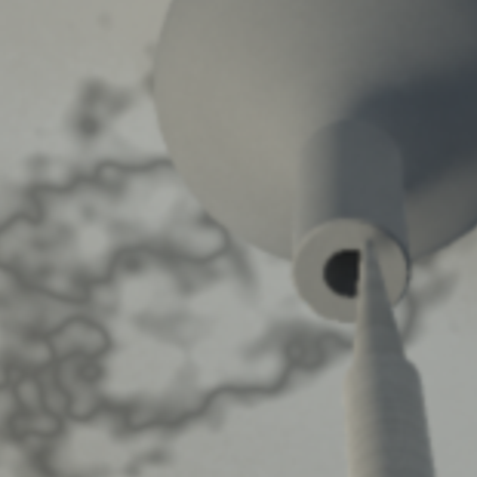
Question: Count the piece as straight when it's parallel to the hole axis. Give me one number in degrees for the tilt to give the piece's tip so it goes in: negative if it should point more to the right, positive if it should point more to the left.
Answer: -2.0°

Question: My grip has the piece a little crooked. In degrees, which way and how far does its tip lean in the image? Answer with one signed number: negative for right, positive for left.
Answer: 2.0°

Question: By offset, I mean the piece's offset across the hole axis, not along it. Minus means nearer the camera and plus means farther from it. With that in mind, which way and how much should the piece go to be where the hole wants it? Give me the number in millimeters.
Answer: +3.6 mm

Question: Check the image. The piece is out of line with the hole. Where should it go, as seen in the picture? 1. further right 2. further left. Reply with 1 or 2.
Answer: 2

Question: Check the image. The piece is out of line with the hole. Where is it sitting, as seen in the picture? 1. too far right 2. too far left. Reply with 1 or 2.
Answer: 1

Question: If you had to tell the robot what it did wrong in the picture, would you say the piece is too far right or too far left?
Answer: I'd say it's too far right.
